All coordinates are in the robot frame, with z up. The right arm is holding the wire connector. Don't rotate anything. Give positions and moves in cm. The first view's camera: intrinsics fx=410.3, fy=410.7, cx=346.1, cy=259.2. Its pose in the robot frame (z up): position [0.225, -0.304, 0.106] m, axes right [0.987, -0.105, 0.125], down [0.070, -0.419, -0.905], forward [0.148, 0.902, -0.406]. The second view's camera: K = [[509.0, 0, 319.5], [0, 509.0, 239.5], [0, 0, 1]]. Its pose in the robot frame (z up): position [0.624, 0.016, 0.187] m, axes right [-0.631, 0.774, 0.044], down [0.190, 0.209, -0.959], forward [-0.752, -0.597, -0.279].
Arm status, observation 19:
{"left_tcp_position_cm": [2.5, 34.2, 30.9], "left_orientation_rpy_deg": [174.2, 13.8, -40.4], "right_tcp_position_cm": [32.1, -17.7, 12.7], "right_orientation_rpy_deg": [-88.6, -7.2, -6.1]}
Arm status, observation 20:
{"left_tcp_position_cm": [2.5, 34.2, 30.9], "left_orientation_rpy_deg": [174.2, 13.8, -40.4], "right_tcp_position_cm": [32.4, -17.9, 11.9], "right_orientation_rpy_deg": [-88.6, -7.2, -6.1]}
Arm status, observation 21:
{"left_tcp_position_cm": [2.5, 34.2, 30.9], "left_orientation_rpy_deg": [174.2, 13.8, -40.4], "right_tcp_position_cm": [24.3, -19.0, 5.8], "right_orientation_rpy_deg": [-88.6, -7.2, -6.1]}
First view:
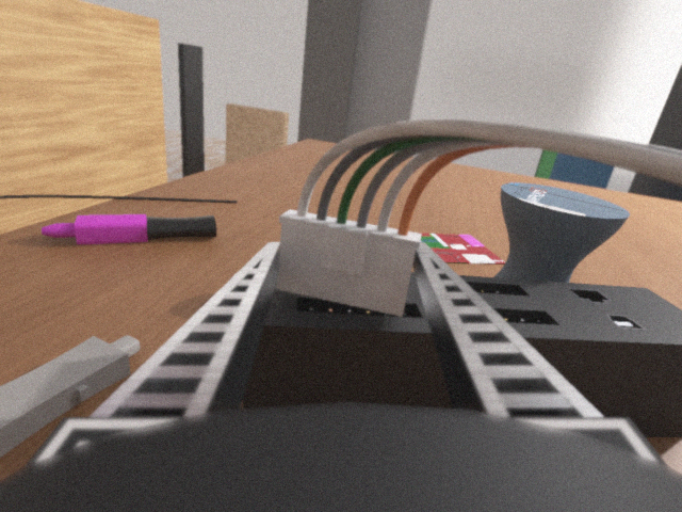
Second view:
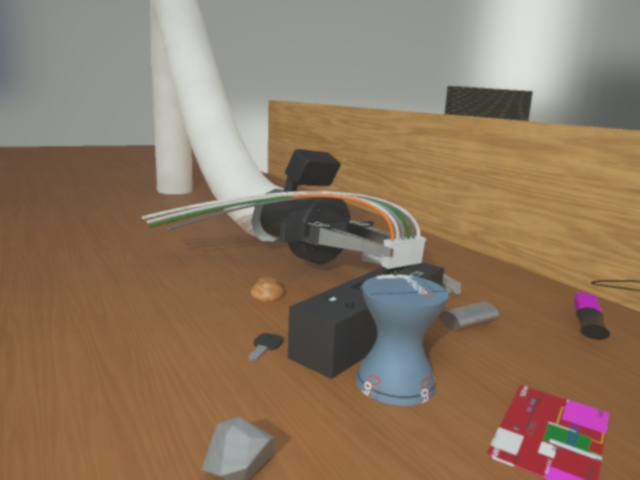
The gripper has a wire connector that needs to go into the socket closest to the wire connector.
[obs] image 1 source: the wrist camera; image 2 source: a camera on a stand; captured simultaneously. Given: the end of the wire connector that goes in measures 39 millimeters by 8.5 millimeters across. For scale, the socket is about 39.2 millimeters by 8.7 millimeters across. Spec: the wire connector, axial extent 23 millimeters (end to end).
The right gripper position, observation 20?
[32.4, -17.9, 11.9]

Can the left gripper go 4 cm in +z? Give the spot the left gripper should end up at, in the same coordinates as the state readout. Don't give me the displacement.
[2.5, 34.2, 34.9]
